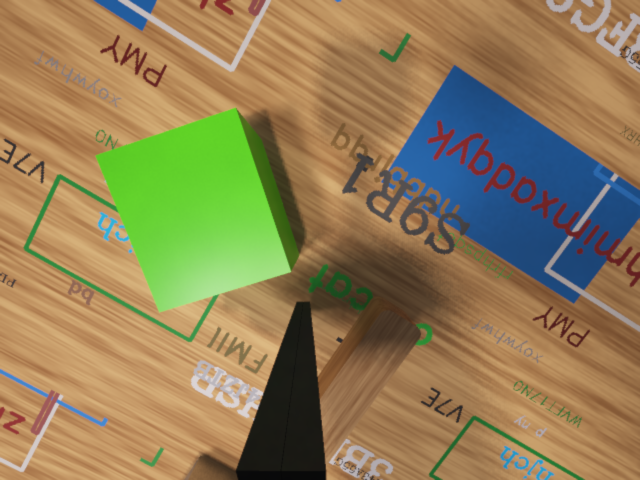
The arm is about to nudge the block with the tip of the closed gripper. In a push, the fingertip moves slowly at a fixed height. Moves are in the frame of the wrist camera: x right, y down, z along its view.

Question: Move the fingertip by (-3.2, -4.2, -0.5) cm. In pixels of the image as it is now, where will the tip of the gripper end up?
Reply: (245, 238)

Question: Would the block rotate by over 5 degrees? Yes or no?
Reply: No

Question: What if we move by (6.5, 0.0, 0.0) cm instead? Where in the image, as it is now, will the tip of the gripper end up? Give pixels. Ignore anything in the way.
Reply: (418, 312)

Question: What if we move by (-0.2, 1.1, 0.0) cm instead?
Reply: (300, 332)

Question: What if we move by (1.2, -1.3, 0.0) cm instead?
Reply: (325, 290)

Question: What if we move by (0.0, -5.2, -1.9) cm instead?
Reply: (301, 216)
